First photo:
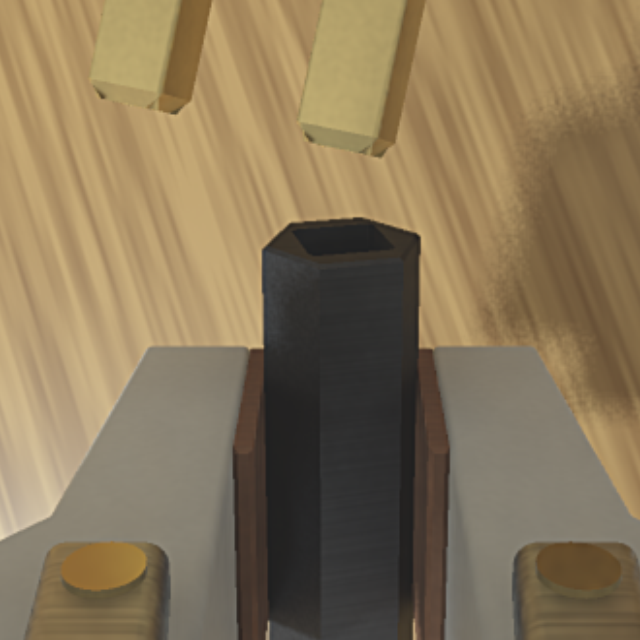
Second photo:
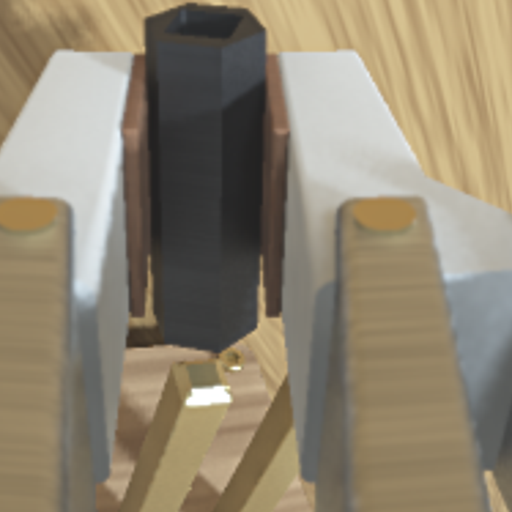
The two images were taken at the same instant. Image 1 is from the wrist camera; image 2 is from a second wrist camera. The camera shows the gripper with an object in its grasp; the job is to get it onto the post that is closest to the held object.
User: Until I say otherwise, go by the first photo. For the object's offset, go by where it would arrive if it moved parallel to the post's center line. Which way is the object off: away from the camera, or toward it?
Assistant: away
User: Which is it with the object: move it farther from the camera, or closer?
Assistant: Move it closer to the camera, 3 mm.
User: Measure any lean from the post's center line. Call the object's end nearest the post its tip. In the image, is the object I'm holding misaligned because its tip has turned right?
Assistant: No
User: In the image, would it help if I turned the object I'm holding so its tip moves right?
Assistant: Yes
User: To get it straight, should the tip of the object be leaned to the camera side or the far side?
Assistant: Lean it 15° to the far side.
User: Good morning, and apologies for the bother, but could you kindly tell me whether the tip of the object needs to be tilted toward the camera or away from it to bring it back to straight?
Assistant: Away
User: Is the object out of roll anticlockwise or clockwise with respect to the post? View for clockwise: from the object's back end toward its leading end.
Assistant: clockwise
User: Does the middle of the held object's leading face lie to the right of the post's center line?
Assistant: yes
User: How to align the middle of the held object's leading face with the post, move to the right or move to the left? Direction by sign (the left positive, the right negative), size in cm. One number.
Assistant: 0.1
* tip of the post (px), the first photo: (343, 149)
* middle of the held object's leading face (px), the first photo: (342, 239)
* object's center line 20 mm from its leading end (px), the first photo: (342, 471)
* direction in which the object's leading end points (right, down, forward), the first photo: [0.00, -0.96, -0.27]
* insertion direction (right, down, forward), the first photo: [0.21, -0.98, -0.02]
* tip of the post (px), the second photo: (204, 376)
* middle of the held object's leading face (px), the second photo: (204, 321)
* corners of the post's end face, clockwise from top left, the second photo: (178, 360), (218, 356), (230, 391), (188, 396)
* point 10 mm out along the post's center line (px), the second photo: (222, 330)
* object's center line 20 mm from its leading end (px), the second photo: (204, 179)
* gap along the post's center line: 0.7 cm
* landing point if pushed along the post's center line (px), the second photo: (193, 352)
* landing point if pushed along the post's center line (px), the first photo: (360, 154)
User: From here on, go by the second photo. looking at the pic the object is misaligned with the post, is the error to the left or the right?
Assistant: to the left
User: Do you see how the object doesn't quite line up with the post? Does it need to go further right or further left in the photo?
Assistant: It needs to go further right.
